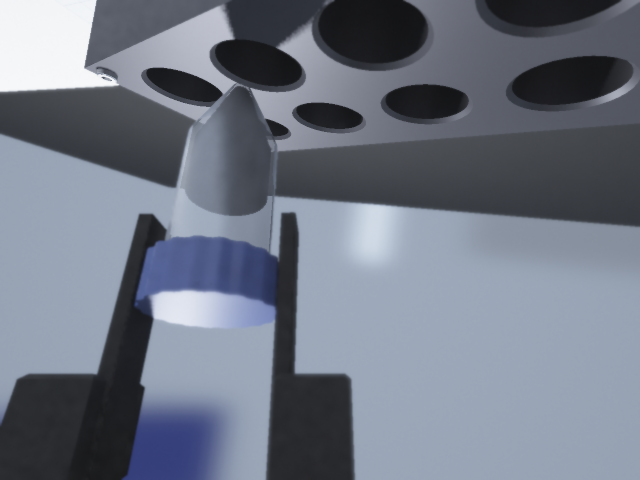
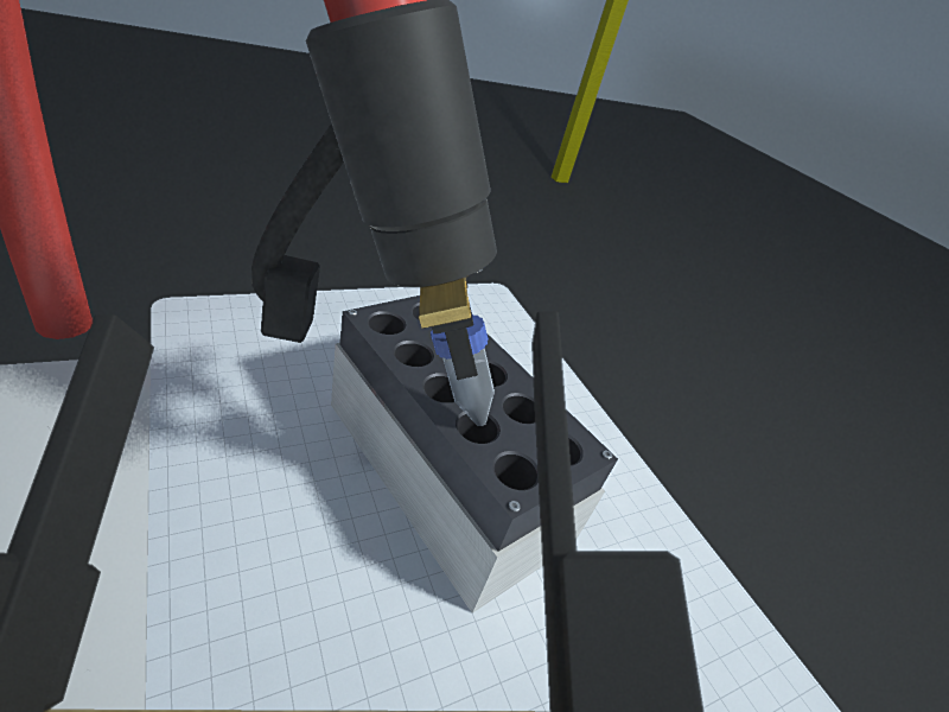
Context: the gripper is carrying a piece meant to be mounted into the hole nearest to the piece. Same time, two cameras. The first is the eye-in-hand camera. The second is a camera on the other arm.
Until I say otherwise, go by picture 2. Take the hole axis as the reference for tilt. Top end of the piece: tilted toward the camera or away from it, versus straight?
Away
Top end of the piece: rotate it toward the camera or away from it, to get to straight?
Toward
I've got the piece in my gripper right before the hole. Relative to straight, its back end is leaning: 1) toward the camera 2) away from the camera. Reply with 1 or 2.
2
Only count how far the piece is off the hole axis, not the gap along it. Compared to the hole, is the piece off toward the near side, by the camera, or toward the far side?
Toward the near side, 4 mm.
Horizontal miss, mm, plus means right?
1 mm
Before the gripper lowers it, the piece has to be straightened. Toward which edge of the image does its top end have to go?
Right
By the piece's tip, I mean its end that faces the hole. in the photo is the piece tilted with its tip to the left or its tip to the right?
right
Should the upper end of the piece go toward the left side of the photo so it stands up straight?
No
